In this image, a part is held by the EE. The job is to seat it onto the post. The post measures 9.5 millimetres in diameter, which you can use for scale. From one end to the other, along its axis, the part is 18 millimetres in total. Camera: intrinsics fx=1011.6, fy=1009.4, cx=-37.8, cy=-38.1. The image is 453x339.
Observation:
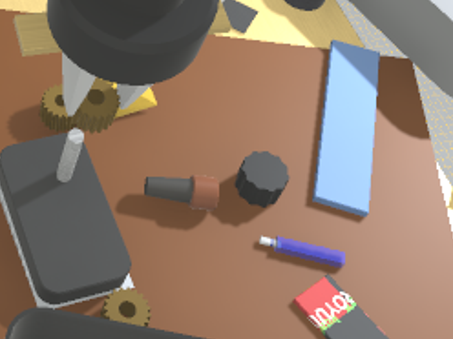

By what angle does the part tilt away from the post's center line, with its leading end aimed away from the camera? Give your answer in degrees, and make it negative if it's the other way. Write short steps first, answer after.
Leading end at (90, 112)
10 mm back along its center line: (93, 103)
If it were straight, that would be at (93, 102)
The difference has a component of 0.5 px toward the camera
At about 1.51 px/mm, that's 0.5 / 1.51 = 0.3 mm
Its back end leans asin(0.3 / 10) = 2° that way, so its leading end points away from the camera
So: 2
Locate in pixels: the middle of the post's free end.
(76, 135)
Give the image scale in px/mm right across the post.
1.7
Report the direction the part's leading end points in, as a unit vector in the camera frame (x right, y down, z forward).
[-0.07, 0.60, 0.80]
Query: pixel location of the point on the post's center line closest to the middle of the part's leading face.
(84, 111)
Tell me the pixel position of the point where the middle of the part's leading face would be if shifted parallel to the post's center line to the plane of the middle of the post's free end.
(82, 136)
